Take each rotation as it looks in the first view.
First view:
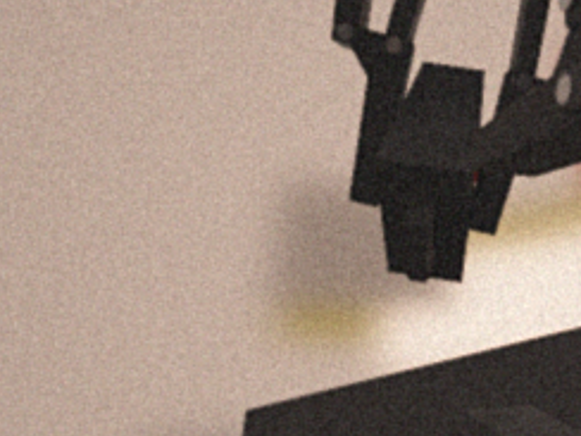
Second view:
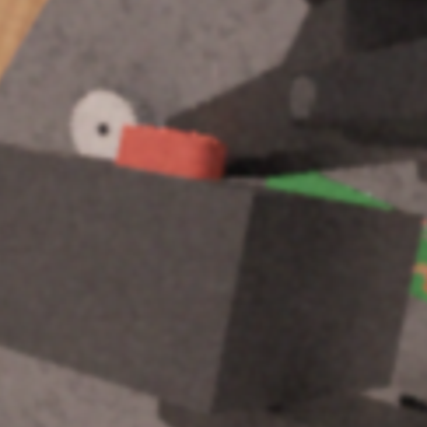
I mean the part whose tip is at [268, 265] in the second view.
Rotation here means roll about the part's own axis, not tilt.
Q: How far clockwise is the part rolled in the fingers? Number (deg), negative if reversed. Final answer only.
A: -10
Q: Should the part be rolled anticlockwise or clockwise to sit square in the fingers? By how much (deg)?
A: clockwise, 10°
